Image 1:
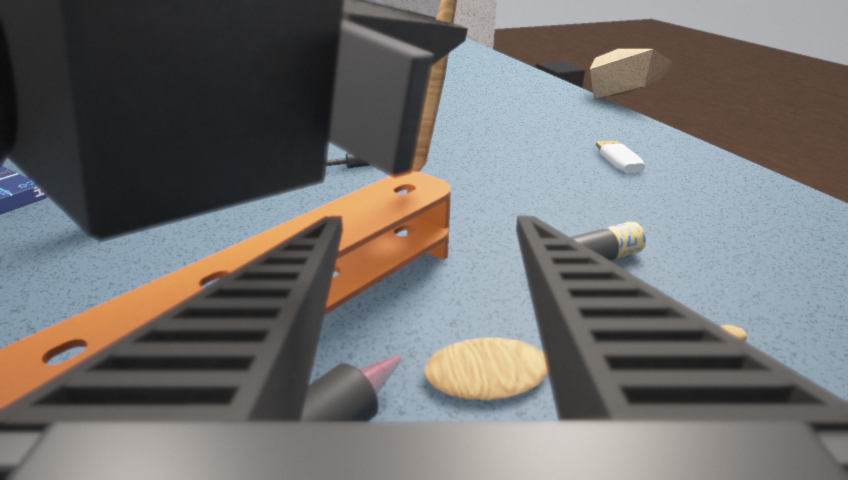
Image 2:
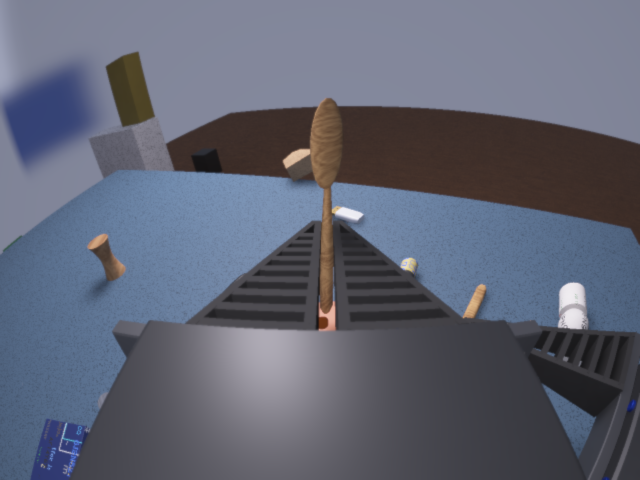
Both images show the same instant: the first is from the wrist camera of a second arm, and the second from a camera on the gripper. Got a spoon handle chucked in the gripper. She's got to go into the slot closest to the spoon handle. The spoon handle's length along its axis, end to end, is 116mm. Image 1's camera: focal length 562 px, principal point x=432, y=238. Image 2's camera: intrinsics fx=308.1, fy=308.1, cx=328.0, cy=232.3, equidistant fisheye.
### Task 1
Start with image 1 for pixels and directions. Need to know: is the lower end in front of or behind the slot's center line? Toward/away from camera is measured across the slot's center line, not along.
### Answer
in front

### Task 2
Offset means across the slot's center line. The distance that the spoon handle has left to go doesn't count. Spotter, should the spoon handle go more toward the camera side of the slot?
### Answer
No

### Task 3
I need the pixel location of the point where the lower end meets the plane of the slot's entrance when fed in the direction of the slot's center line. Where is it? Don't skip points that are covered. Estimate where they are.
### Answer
x=413, y=190

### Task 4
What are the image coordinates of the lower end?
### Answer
x=413, y=170

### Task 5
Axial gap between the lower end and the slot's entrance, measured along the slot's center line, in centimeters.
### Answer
0.9 cm

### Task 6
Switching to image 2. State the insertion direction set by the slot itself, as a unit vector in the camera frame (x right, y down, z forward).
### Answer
[0.12, 0.82, 0.57]

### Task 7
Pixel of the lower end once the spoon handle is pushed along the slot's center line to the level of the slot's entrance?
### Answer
x=328, y=320

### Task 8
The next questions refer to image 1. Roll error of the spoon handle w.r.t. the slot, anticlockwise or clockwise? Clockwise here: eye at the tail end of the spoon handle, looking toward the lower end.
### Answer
clockwise

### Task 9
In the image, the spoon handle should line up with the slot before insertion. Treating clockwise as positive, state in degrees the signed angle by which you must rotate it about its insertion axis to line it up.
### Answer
-30°

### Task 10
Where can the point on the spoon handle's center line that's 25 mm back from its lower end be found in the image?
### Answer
x=426, y=109

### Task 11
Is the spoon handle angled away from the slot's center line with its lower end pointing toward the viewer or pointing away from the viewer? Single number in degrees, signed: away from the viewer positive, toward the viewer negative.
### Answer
-1

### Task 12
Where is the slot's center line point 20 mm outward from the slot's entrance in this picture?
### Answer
x=404, y=142

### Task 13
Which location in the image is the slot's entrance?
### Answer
x=404, y=189

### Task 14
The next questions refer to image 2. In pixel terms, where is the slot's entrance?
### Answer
x=322, y=322

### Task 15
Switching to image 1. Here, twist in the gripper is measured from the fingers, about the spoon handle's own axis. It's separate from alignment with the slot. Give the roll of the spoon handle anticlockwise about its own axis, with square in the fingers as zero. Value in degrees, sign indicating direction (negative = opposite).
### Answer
-30

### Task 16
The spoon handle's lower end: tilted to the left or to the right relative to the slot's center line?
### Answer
left

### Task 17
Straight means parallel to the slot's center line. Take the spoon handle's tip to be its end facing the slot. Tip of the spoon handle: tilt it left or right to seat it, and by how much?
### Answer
Right by 11°

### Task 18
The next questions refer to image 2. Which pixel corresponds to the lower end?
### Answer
x=326, y=311

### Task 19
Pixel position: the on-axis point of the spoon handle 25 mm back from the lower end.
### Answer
x=326, y=276

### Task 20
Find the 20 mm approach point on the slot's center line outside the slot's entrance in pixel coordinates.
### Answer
x=317, y=300
